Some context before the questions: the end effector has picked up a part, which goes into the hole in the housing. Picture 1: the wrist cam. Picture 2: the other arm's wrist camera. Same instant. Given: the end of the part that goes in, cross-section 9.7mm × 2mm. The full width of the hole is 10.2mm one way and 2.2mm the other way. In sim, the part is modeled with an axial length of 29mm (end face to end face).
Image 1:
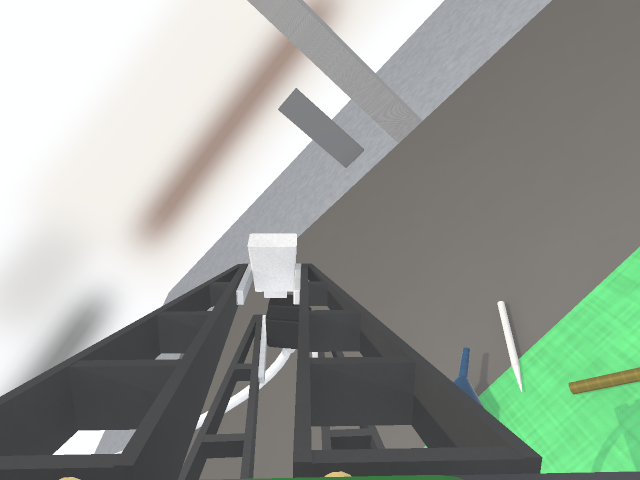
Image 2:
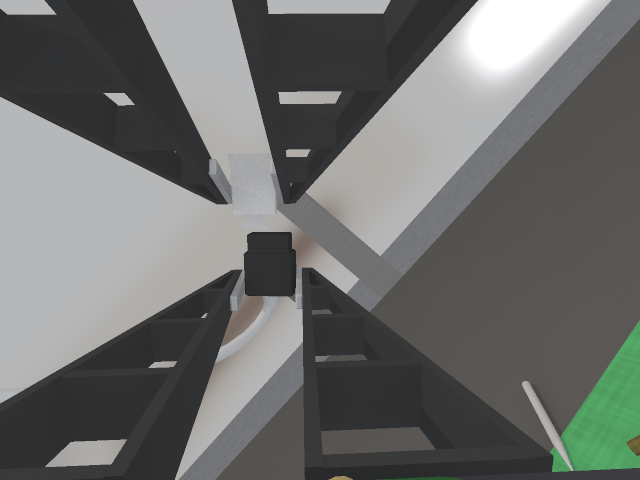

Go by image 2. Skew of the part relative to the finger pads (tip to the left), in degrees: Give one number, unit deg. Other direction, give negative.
0

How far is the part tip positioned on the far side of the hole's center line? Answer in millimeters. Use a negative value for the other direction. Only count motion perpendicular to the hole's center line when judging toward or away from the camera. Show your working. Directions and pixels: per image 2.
Image 2: tip at (256, 229), hole at (269, 233)
Image 1: tip at (275, 296), hole at (288, 300)
Let g be the gap along the axis, d the offset away from image 2's camera, and s the offset to the right in image 2
s ≈ -5.2 mm
In image 2 it looks 1.7 mm out along the axis: 0.99 g + 0.13 d = 1.7
In image 1 it looks 1.8 mm out along the axis: 0.75 g + 0.66 d + 0.04 s = 1.8
Solving: g = 1.5 mm, d = 1.3 mm
Answer: 1.3

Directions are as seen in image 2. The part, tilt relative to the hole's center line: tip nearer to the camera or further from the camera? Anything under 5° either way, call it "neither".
neither
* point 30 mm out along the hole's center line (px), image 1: (286, 242)
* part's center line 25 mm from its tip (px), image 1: (273, 248)
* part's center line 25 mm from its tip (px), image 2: (254, 164)
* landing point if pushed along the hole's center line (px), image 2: (256, 233)
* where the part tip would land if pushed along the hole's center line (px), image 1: (275, 299)

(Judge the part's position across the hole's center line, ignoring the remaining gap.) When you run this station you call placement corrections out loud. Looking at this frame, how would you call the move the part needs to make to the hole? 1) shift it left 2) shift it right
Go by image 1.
2
